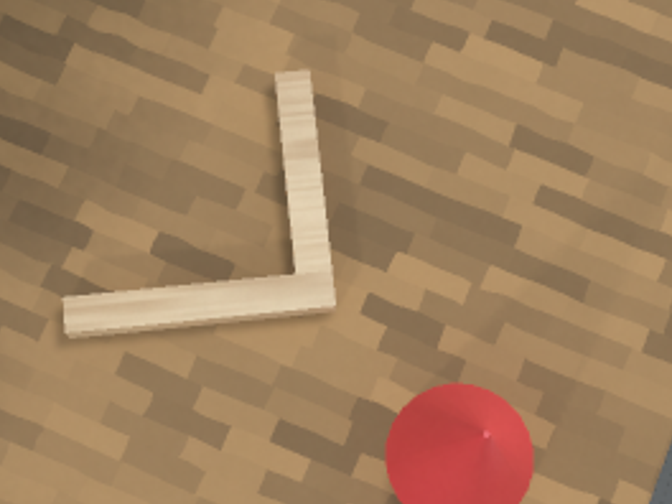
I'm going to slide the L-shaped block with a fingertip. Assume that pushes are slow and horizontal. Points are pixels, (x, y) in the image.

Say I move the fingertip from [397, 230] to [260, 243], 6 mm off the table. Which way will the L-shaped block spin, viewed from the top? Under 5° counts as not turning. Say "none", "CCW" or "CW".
none
